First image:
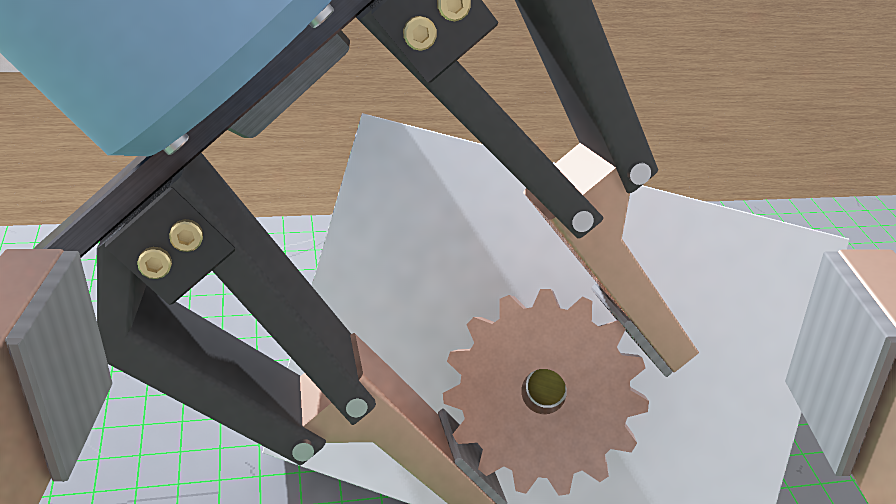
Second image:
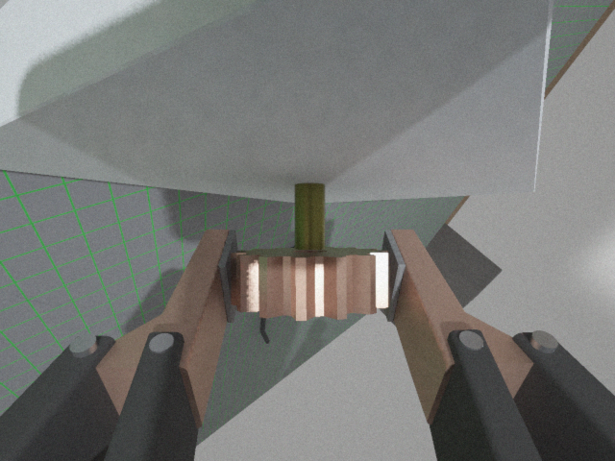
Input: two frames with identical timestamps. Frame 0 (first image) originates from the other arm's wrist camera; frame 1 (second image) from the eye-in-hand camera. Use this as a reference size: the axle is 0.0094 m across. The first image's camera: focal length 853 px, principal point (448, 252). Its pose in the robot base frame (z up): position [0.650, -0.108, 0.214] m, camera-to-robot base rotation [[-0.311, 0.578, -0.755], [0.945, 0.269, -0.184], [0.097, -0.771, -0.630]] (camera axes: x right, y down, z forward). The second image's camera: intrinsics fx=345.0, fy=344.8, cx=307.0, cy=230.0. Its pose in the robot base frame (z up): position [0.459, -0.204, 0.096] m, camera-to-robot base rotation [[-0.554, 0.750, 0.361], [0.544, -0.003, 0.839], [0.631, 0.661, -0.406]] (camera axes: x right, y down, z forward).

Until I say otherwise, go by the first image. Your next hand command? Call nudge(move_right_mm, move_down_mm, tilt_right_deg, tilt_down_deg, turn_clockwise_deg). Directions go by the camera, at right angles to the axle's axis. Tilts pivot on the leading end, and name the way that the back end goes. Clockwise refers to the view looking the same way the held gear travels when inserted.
nudge(-0.1, 0.1, 0, 0, 0)
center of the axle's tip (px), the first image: (546, 386)
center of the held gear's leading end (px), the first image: (547, 386)
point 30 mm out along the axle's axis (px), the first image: (538, 397)
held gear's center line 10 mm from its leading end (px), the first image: (545, 389)
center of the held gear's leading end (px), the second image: (310, 251)
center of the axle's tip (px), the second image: (309, 248)
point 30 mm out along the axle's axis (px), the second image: (309, 346)
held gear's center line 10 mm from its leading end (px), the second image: (310, 283)
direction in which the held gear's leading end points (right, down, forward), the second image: [-0.01, -1.00, -0.01]
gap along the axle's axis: 0.7 mm
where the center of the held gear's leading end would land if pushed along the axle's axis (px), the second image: (310, 248)
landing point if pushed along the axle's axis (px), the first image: (547, 386)
